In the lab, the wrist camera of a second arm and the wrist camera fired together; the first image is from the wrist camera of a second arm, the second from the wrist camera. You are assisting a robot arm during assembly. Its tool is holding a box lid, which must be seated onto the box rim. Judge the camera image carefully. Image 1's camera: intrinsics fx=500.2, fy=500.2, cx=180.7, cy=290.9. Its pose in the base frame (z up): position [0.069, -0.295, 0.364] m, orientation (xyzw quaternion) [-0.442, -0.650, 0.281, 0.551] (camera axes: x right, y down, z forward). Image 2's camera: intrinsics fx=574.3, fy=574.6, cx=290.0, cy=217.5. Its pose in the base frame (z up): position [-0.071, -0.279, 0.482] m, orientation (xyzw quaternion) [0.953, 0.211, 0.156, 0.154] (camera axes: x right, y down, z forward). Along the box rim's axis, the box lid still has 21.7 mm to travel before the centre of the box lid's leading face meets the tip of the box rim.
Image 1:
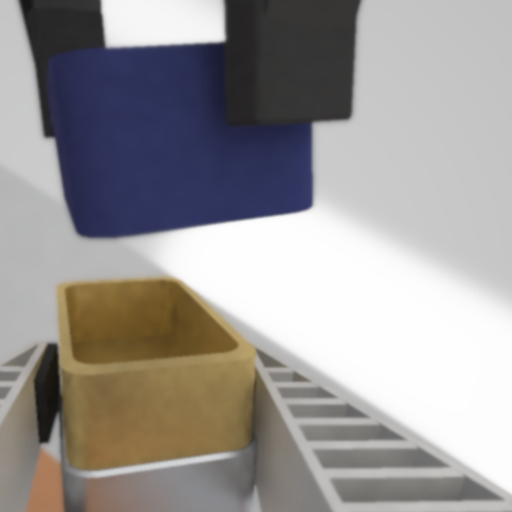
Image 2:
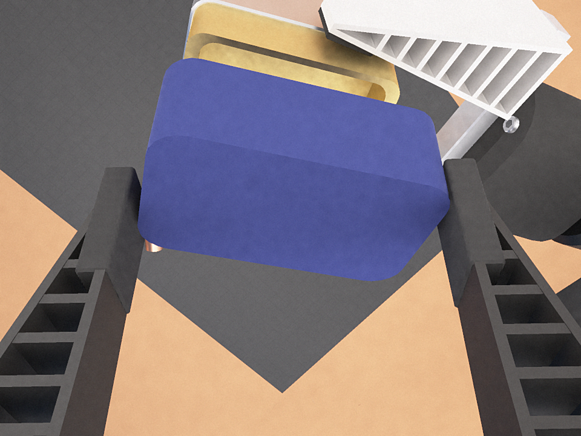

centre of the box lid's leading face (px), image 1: [163, 201]
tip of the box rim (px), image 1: [137, 311]
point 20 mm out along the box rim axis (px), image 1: [135, 211]
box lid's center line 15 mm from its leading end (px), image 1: [155, 119]
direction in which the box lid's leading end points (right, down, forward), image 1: [0.09, 0.95, 0.31]
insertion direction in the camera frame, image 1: [-0.01, 0.96, 0.26]
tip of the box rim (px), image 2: [284, 107]
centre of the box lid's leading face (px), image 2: [290, 143]
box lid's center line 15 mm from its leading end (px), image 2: [289, 191]
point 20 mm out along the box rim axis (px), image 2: [284, 155]
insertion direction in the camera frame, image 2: [0.00, -0.72, 0.70]
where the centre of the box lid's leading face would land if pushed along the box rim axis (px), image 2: [290, 90]
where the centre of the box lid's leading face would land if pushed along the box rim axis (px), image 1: [163, 309]
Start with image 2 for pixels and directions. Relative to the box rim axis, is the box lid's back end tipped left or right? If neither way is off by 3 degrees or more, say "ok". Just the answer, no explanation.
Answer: ok
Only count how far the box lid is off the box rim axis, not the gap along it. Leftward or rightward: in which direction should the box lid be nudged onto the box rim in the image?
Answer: Leftward
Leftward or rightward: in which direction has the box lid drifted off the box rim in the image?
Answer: Rightward
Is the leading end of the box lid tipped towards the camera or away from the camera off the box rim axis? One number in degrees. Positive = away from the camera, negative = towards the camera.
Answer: -6
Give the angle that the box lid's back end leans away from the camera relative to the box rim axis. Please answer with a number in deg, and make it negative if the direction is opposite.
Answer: 6
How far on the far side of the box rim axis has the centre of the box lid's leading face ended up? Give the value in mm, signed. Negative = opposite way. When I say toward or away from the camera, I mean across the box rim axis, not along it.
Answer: -5.2
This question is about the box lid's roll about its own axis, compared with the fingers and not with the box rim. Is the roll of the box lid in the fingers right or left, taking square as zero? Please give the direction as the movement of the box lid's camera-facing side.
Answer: right
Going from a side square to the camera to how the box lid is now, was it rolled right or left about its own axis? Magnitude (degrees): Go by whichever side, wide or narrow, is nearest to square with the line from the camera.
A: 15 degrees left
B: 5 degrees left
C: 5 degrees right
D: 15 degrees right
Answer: D
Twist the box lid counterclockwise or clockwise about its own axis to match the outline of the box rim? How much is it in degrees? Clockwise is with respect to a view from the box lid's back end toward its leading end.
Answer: 0 degrees
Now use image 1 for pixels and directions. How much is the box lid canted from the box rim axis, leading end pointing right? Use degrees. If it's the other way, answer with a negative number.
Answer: 6
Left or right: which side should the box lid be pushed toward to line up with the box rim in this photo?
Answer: left
